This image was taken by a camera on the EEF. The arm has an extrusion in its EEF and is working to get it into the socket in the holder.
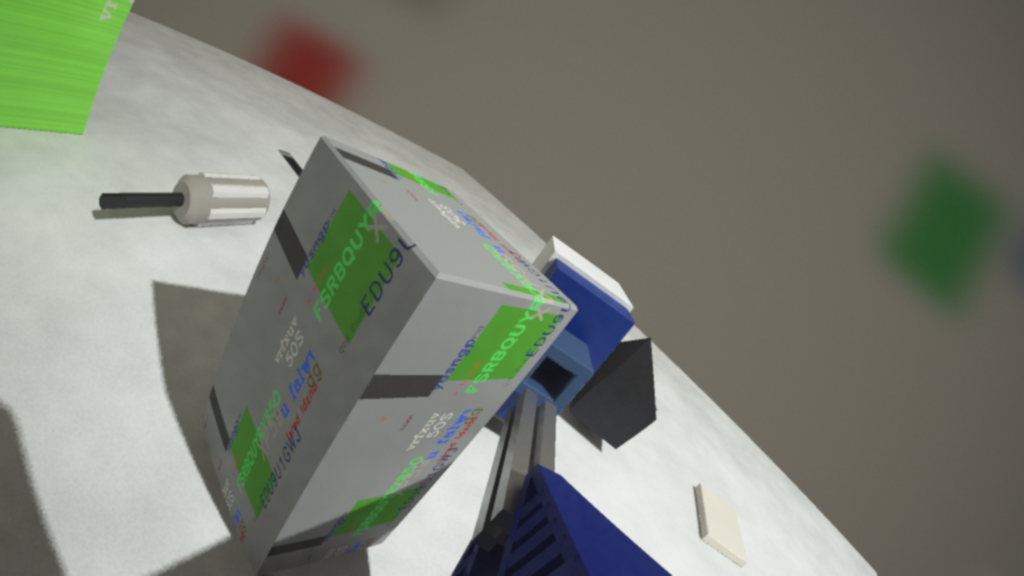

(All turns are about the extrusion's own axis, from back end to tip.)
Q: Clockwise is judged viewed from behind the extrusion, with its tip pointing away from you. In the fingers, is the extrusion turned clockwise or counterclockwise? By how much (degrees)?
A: 1° counterclockwise
